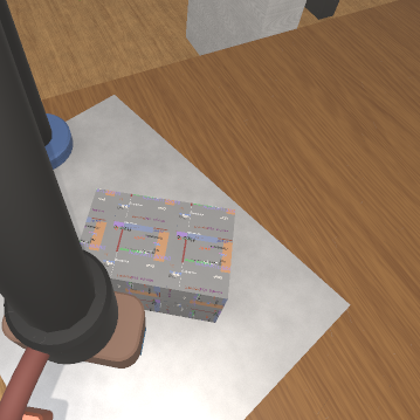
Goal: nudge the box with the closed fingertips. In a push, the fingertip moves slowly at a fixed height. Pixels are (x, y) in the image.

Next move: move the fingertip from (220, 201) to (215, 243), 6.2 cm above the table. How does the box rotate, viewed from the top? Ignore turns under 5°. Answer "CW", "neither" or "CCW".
CW
